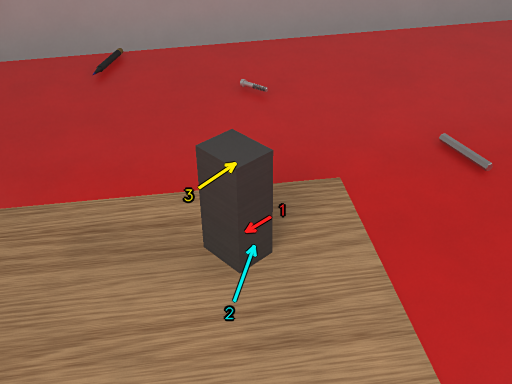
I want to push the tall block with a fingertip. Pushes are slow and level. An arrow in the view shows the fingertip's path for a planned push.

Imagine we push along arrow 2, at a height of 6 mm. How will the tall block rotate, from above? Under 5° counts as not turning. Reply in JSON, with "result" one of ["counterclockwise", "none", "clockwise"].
{"result": "counterclockwise"}
